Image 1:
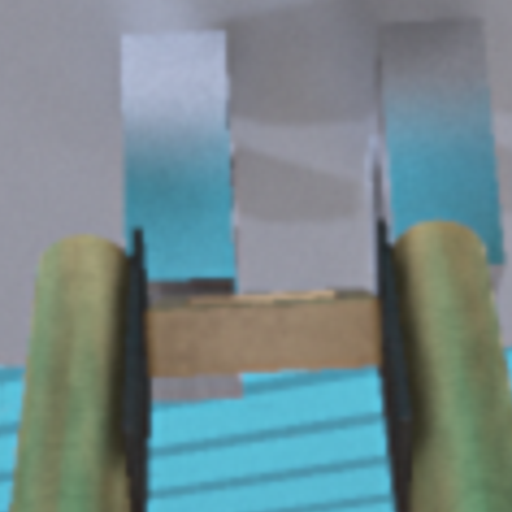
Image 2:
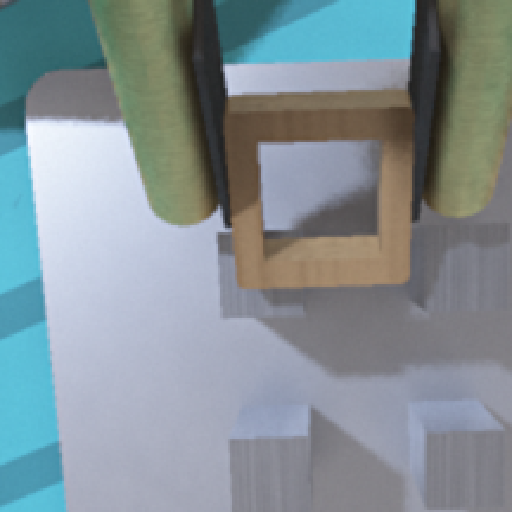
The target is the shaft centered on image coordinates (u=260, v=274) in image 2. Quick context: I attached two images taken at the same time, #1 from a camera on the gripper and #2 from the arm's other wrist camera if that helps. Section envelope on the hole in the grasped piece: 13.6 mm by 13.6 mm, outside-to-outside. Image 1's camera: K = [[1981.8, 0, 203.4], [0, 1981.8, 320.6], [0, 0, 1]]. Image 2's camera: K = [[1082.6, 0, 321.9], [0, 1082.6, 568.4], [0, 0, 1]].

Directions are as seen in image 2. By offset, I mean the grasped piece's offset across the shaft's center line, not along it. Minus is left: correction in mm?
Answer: -7.2 mm

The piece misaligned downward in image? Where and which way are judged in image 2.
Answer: No

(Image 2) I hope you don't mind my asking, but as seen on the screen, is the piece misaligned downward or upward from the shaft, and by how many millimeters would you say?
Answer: Upward, 10.5 mm

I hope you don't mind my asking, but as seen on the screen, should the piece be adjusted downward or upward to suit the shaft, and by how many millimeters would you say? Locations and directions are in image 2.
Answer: Downward, 10.5 mm

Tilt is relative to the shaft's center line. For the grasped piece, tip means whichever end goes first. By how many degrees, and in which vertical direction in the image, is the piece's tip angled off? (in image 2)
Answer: 24° up

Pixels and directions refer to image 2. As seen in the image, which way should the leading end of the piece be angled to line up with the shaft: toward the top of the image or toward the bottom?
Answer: bottom

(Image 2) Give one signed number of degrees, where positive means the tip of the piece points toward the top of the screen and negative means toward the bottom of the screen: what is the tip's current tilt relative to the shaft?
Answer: 24
